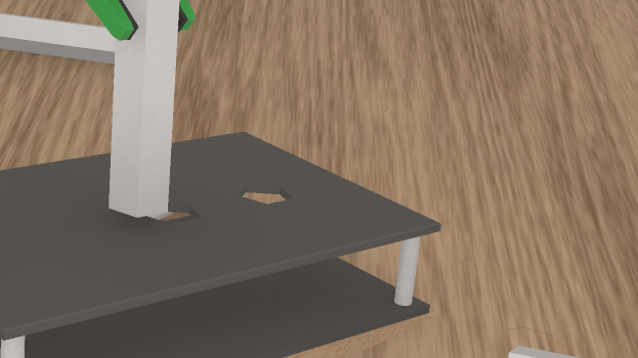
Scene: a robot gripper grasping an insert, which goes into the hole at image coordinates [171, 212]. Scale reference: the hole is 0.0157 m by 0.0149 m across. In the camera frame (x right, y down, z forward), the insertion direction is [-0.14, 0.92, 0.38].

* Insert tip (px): [138, 206]
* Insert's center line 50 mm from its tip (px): [148, 15]
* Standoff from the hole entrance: 4.2 mm
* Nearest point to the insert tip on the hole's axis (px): [171, 197]
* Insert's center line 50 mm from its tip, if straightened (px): [148, 15]
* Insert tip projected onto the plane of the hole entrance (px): [138, 222]
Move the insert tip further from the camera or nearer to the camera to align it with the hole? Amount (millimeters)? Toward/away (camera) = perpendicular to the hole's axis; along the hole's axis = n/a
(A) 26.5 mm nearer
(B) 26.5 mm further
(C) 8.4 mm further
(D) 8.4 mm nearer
C
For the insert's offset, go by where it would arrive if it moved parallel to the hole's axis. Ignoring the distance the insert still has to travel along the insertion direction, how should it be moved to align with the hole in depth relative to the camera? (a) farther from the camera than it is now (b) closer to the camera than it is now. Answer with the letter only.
a
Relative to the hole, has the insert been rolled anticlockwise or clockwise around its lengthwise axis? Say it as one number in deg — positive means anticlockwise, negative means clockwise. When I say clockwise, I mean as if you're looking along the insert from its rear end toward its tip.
-2
